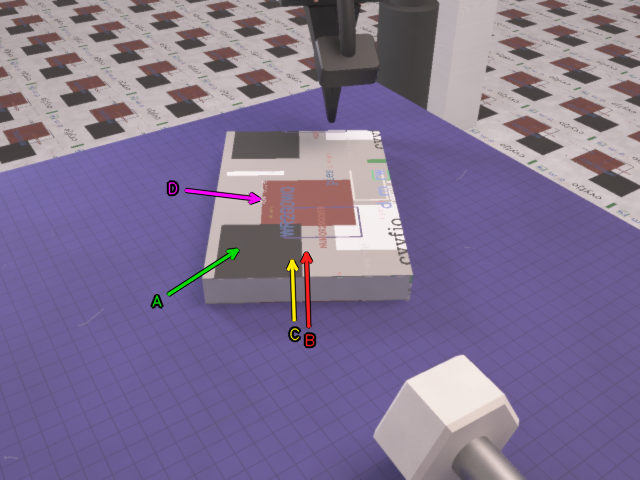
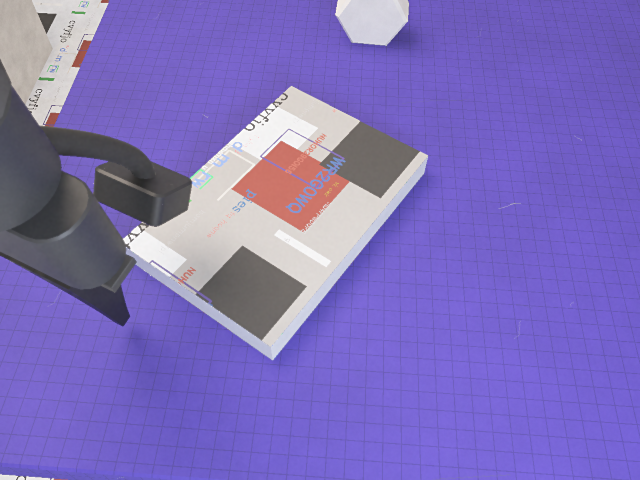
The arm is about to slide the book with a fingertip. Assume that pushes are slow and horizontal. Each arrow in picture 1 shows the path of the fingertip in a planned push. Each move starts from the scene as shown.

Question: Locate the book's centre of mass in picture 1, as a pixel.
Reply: (305, 203)

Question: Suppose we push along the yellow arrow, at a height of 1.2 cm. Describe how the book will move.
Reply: It slides along with almost no turn.

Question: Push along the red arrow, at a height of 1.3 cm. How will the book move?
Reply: It slides along with almost no turn.

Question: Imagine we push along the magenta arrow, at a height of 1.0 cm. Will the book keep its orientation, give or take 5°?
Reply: Yes
